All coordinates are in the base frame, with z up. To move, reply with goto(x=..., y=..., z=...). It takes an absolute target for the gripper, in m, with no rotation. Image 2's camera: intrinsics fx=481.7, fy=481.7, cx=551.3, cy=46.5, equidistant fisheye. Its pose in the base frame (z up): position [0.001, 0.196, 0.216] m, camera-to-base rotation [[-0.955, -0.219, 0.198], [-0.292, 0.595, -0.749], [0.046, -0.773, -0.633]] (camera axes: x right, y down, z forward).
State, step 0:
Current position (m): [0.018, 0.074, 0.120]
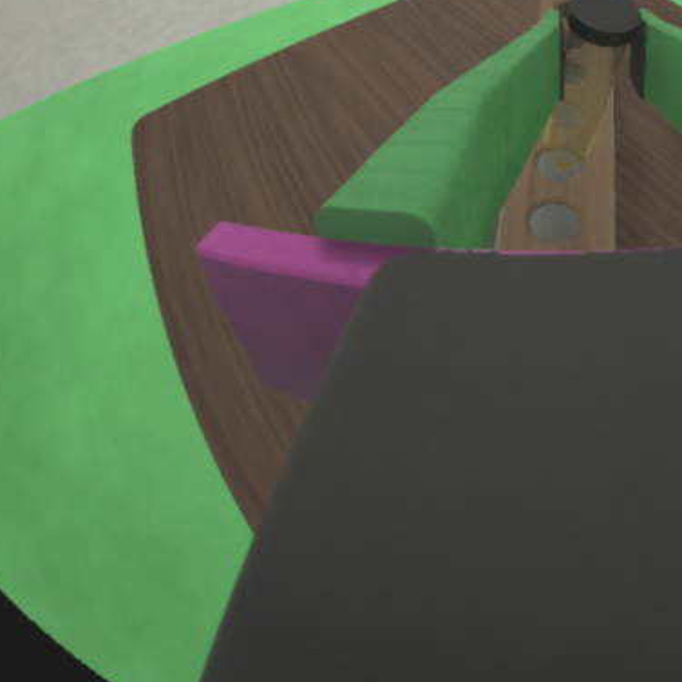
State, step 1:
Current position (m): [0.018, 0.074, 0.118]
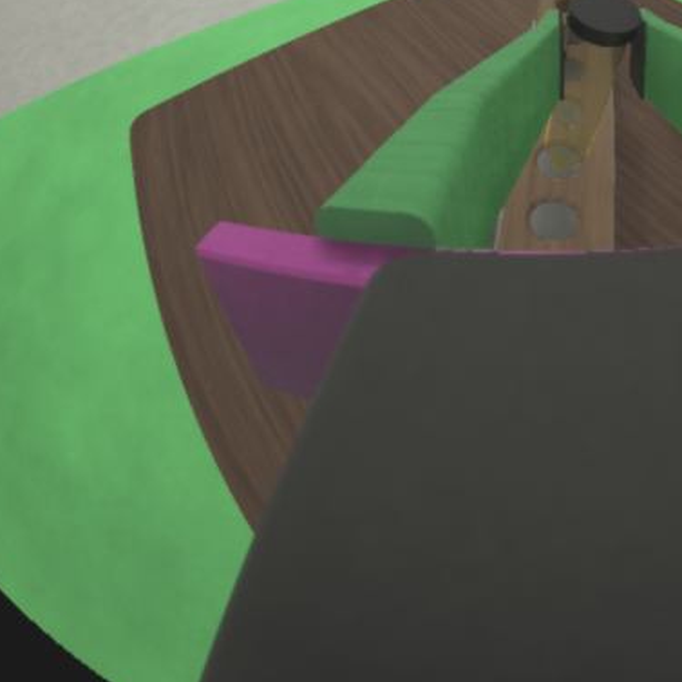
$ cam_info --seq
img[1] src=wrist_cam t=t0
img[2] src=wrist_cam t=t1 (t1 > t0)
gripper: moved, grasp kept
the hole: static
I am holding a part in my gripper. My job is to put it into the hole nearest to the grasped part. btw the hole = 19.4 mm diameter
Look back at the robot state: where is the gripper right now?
[0.018, 0.074, 0.118]
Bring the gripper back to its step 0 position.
goto(x=0.018, y=0.074, z=0.120)
